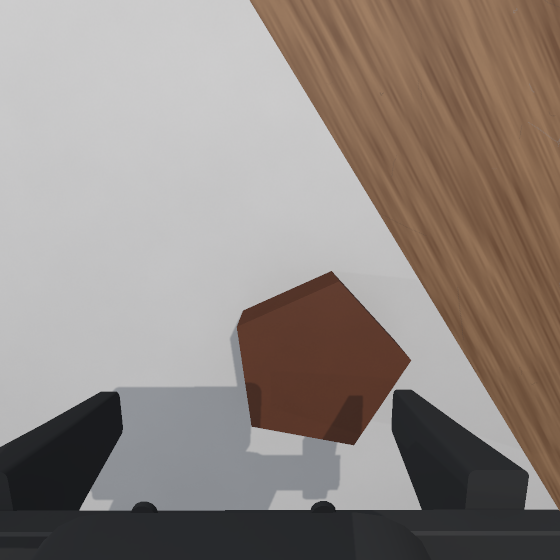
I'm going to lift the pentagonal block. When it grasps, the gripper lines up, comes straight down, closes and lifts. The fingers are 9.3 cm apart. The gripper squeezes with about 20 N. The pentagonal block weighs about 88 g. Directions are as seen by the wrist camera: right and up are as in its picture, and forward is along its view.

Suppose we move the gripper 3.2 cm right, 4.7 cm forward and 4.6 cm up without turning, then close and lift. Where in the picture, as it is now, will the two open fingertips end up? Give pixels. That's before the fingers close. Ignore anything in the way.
(232, 277) and (430, 275)

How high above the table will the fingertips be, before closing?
0.5 cm

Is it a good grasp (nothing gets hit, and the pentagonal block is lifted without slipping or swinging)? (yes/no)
no
